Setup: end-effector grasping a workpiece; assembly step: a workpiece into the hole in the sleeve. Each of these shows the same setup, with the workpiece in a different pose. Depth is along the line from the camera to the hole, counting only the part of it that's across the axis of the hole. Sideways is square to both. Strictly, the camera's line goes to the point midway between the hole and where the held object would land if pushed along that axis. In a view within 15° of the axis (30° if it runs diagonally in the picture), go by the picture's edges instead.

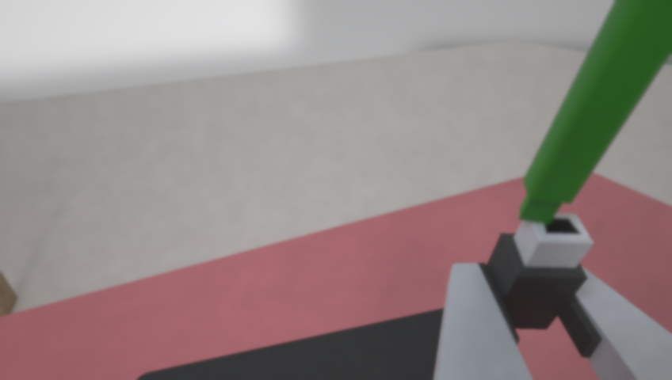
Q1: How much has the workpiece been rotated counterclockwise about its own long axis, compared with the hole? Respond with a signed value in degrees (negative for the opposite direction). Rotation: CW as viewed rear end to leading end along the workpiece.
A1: -9.2
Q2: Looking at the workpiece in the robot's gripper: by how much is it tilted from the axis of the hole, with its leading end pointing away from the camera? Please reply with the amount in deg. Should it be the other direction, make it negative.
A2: -2.7

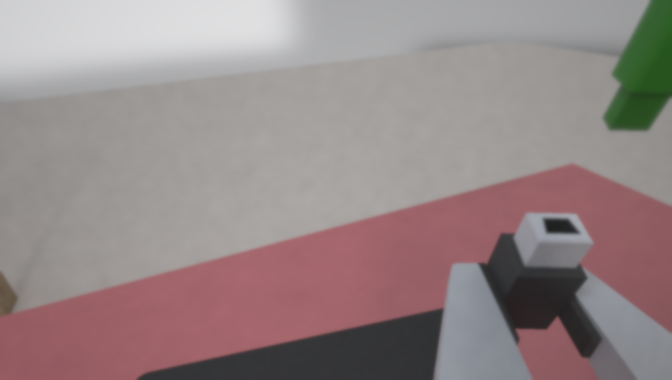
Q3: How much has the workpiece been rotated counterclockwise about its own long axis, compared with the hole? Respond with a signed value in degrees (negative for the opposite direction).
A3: 0.0
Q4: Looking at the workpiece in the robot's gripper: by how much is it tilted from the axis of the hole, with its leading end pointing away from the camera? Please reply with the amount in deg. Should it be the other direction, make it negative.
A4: -0.1
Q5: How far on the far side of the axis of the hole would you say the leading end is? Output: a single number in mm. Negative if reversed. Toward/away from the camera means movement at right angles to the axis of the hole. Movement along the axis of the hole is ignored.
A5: 0
